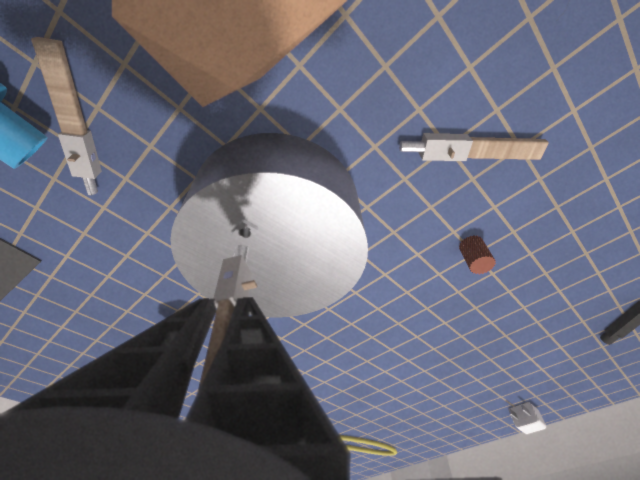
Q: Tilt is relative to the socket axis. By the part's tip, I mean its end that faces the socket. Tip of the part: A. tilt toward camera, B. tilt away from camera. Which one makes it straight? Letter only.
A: A
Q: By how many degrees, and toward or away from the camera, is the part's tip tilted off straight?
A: 3 degrees, away from the camera.
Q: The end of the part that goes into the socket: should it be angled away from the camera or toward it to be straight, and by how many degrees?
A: Toward the camera, 3°
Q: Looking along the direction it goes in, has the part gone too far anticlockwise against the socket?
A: No
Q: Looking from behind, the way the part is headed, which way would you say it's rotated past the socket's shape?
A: Clockwise.
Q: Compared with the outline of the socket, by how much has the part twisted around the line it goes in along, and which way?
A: Clockwise, 36°.
